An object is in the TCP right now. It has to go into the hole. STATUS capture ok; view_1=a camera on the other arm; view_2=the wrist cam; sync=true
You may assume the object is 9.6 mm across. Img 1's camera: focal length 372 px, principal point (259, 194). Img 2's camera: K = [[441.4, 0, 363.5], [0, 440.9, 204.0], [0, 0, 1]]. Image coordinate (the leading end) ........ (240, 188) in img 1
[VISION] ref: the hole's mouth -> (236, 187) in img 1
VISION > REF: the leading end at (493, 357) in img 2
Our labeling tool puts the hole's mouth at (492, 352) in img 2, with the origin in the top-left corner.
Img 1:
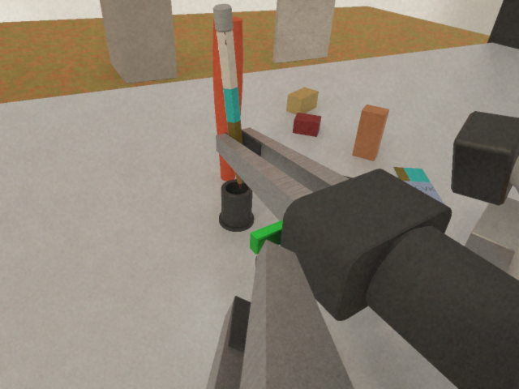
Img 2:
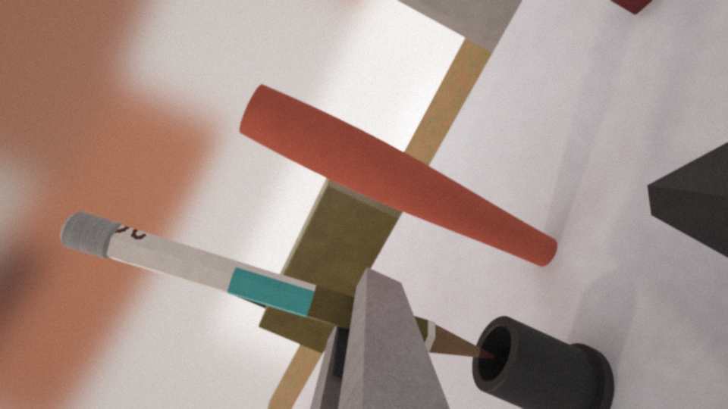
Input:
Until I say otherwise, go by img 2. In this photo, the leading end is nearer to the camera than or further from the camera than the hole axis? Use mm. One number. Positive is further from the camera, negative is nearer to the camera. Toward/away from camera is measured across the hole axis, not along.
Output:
-3.9
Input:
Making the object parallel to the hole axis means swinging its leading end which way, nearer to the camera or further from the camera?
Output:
Further
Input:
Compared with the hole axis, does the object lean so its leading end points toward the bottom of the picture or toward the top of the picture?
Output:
Up
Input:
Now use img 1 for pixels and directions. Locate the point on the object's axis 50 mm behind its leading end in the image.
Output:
(234, 126)
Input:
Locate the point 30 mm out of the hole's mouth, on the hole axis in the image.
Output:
(237, 150)
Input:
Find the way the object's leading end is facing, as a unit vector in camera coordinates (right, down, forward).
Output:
[0.05, 0.77, 0.63]
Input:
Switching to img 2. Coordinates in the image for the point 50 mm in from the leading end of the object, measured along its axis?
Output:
(327, 306)
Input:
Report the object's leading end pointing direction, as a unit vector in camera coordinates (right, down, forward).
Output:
[0.94, 0.32, 0.11]
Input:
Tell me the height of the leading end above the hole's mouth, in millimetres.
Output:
1.4 mm
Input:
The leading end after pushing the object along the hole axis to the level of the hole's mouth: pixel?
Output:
(498, 358)
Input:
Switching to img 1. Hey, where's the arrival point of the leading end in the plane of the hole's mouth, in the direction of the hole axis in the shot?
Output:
(240, 190)
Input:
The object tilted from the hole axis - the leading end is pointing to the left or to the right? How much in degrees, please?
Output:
Right, 6°
